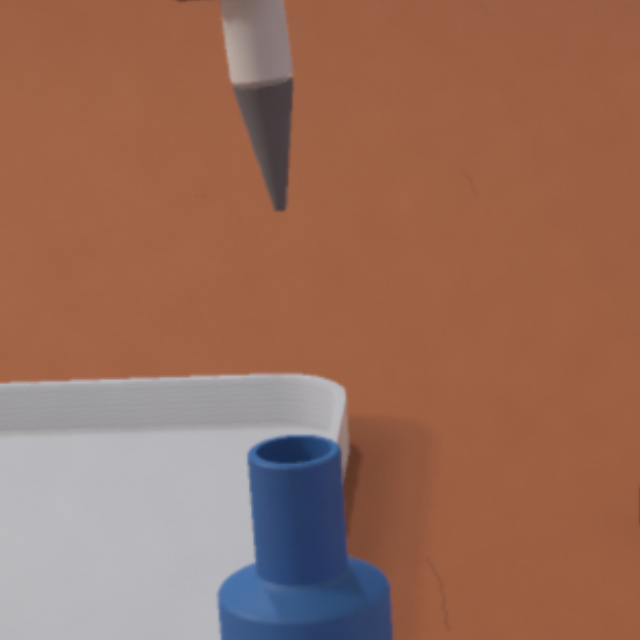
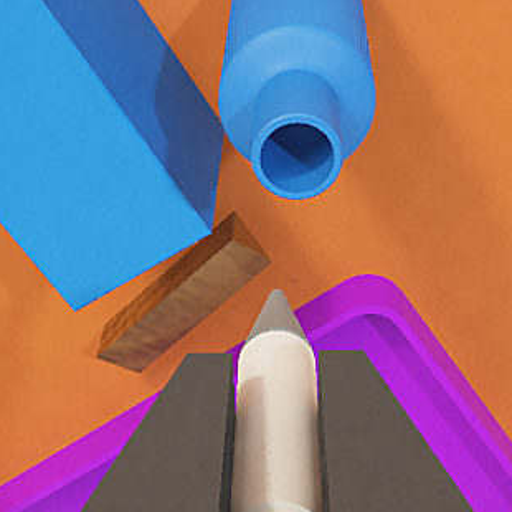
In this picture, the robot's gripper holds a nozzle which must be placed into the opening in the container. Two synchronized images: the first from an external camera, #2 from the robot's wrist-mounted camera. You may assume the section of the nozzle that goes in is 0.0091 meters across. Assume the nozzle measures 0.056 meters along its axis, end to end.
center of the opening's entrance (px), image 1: (293, 449)
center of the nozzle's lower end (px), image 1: (280, 210)
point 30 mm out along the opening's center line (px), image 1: (281, 265)
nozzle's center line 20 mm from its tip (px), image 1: (262, 76)
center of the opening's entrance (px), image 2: (297, 158)
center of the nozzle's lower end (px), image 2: (276, 295)
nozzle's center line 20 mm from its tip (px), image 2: (276, 365)
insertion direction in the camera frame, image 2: [0.03, -0.60, 0.80]
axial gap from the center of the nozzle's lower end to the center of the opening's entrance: 39 mm
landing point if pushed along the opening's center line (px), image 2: (280, 172)
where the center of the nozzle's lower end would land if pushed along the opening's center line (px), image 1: (297, 457)

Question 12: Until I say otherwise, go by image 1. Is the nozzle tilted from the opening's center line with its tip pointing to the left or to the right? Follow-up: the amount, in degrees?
right, 4°

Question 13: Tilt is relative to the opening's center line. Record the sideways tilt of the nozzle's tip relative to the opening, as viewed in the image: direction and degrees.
Right, 4°

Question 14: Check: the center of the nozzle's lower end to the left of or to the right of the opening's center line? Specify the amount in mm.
0 mm

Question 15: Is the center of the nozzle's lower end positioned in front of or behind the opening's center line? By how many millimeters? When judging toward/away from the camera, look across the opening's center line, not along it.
in front, 4 mm

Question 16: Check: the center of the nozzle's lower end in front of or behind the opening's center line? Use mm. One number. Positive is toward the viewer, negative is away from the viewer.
4

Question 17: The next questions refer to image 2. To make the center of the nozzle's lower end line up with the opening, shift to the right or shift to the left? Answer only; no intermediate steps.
right

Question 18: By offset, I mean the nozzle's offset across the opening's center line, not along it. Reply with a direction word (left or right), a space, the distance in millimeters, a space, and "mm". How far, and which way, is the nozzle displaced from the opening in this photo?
left 3 mm
